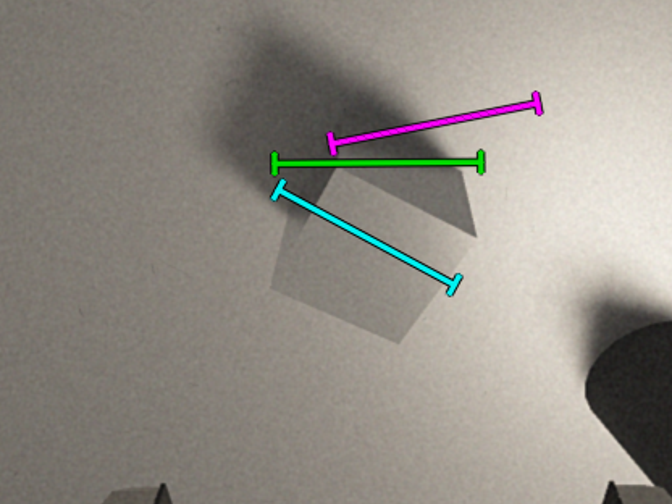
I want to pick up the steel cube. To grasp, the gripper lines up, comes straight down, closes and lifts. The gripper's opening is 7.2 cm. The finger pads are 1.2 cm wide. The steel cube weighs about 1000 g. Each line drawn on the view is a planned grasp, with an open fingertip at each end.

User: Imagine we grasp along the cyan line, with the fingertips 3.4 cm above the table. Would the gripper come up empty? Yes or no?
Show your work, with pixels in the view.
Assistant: Open fingertips: (278, 189) and (454, 284)
Way in: clear.
The fingers overlap it by 1.6 cm from their tips.
Width at the pads: 5.0 cm
Once gripped, the pads press on it head-on.
Weight: about 1000 g
Center of mass: (371, 226), 0.1 cm horizontally from the middle of where it's gripped
The pads can hold that.
Answer: No
